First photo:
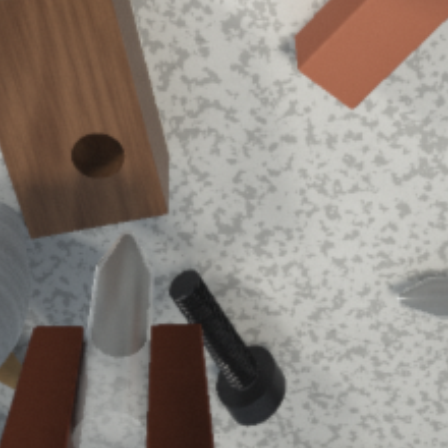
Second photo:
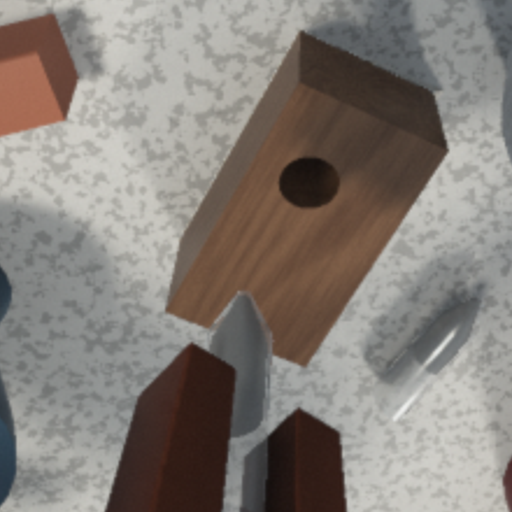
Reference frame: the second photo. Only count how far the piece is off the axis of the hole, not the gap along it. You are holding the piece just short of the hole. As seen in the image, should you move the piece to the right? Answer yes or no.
Yes
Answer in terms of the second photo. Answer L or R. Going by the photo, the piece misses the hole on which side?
L
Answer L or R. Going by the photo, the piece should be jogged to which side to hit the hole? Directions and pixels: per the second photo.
R
